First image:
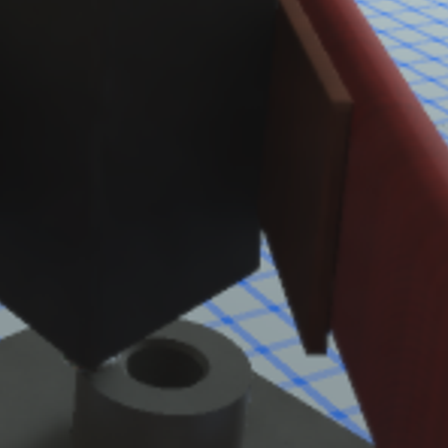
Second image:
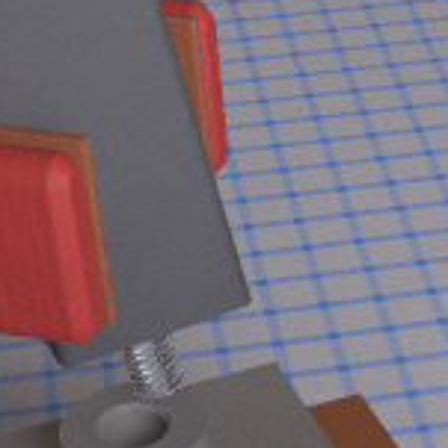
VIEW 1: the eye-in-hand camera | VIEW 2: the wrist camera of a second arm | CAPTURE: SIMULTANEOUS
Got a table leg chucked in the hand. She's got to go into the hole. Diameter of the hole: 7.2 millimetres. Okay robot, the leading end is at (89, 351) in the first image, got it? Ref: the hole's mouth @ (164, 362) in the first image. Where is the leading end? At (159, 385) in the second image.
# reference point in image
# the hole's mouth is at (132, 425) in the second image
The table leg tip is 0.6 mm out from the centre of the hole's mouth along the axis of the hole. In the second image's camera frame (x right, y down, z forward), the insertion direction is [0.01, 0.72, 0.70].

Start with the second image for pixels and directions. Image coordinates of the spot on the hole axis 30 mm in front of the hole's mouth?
(91, 186)
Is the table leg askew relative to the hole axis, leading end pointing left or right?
Right
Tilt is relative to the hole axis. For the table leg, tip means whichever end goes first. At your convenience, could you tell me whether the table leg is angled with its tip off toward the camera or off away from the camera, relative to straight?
Toward
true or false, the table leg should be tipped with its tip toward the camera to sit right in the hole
false
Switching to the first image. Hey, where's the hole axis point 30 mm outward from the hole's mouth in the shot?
(194, 66)
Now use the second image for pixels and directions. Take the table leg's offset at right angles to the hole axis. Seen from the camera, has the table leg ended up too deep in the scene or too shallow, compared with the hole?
Too deep
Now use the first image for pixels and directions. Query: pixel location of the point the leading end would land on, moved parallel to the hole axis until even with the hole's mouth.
(89, 356)
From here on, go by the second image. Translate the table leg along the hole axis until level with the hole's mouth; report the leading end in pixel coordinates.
(160, 389)
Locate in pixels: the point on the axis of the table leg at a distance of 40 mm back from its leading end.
(55, 46)
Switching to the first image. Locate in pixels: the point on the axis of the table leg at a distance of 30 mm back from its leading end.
(103, 80)
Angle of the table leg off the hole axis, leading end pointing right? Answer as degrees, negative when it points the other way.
1
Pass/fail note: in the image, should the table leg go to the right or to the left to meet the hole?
To the right
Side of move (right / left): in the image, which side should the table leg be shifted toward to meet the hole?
Right
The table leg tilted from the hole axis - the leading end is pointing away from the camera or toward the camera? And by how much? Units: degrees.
Away, 9°
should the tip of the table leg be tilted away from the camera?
no
